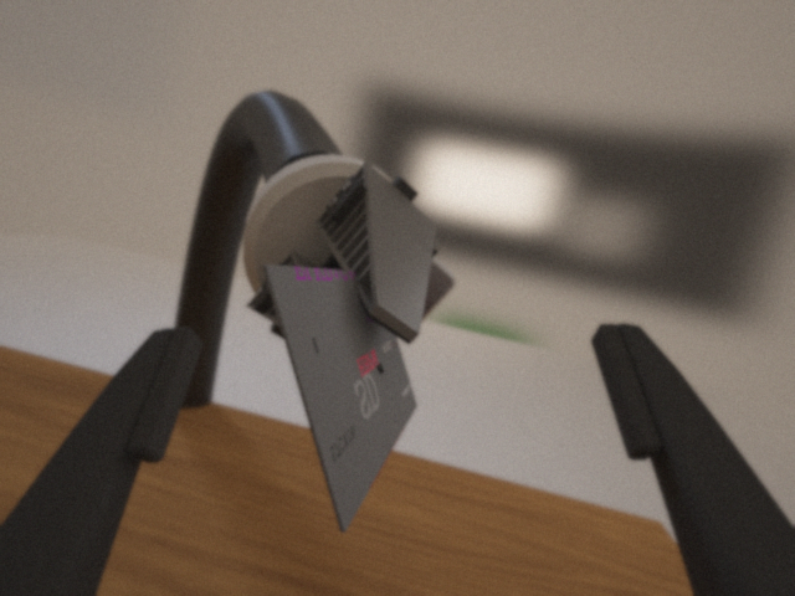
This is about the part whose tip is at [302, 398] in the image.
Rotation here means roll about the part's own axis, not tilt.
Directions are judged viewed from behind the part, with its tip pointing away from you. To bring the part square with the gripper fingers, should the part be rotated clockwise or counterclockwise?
Clockwise
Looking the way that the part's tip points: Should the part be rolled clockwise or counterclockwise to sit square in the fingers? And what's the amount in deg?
Clockwise, 30.5°
